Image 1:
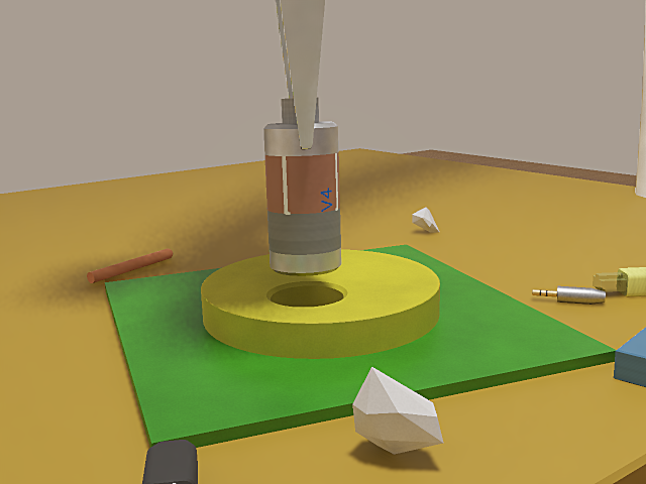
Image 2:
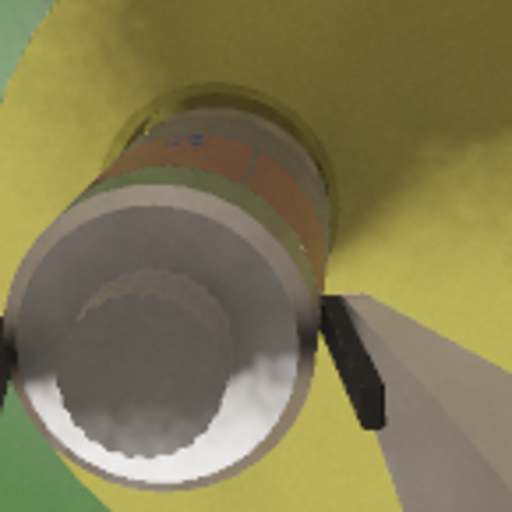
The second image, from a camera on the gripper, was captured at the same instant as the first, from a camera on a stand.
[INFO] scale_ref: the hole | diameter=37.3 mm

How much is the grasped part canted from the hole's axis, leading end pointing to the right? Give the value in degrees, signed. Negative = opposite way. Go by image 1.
+0.1

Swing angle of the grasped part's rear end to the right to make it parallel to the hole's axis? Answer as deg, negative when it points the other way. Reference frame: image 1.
+0.1

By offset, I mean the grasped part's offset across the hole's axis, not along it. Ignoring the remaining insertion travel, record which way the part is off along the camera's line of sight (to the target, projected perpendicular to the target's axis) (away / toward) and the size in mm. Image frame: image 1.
Away, 2.1 mm

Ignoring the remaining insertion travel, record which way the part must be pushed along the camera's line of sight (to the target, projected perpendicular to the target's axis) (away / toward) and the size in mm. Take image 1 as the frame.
Toward, 2.1 mm

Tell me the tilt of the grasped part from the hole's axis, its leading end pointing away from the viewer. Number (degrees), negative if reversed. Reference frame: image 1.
-3.4
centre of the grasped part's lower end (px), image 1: [305, 268]
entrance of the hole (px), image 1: [306, 293]
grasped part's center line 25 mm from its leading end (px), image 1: [304, 219]
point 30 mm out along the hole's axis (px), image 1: [305, 236]
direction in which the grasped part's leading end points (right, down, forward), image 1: [0.03, 0.98, 0.19]
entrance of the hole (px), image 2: [216, 206]
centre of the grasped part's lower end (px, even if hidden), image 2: [216, 220]
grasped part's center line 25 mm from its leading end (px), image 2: [200, 254]
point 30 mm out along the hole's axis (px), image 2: [185, 244]
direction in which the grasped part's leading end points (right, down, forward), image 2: [0.14, -0.21, 0.97]
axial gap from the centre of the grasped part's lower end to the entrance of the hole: 12.7 mm
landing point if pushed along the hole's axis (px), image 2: [228, 205]
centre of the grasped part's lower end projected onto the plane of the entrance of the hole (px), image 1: [306, 292]

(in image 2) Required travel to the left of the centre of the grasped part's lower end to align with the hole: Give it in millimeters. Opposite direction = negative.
+2.1

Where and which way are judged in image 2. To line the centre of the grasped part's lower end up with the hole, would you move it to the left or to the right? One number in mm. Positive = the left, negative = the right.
+2.1
